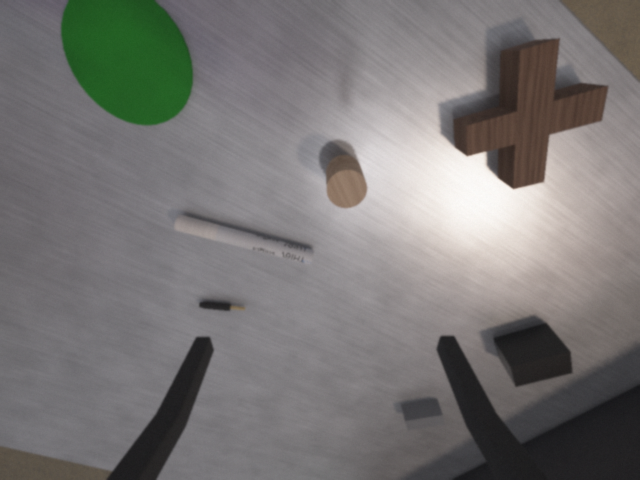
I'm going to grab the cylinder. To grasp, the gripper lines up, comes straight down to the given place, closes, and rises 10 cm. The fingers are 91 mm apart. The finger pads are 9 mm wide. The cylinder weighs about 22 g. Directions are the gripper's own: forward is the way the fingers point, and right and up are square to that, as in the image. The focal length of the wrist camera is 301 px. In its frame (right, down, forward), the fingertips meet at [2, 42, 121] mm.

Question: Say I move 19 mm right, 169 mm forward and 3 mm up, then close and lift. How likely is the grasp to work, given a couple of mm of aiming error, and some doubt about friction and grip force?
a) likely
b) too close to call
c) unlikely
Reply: a
